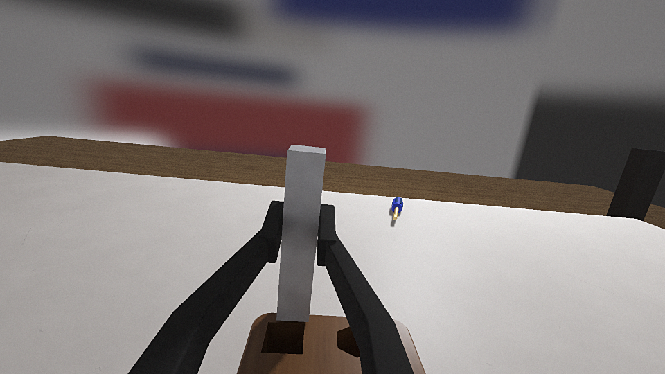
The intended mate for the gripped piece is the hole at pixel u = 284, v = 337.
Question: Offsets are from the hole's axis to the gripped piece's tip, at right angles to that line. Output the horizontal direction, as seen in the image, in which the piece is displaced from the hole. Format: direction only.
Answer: right

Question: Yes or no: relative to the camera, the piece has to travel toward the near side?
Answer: Yes

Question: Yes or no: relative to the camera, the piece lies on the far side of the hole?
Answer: Yes

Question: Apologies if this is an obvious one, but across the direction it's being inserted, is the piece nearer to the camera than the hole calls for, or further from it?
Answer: further
